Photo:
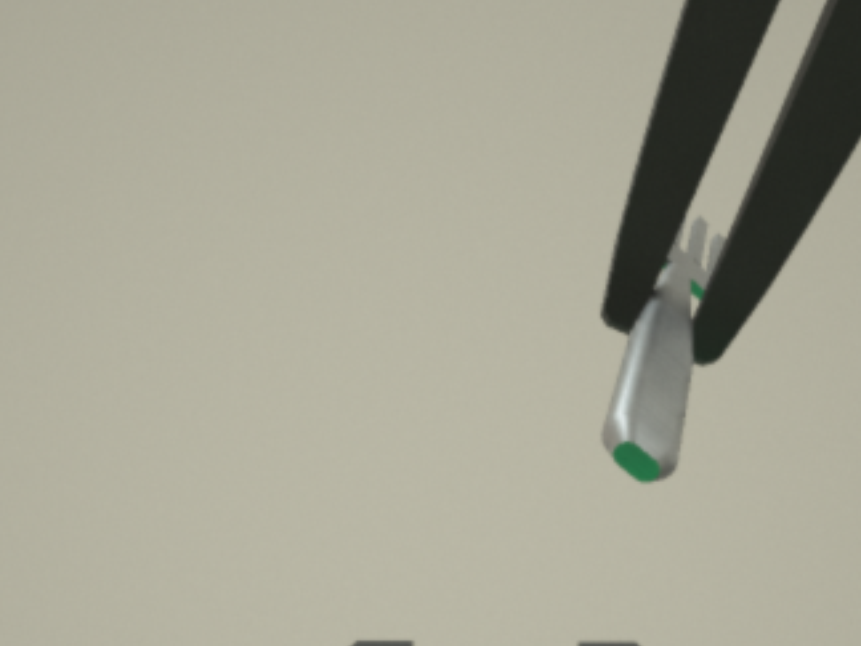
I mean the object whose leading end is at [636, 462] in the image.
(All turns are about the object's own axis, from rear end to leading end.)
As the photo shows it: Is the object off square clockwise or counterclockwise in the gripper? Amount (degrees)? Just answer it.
18.2° clockwise

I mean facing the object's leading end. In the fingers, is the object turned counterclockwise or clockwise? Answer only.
clockwise

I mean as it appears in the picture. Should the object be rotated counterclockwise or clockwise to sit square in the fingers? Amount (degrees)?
18.2° counterclockwise
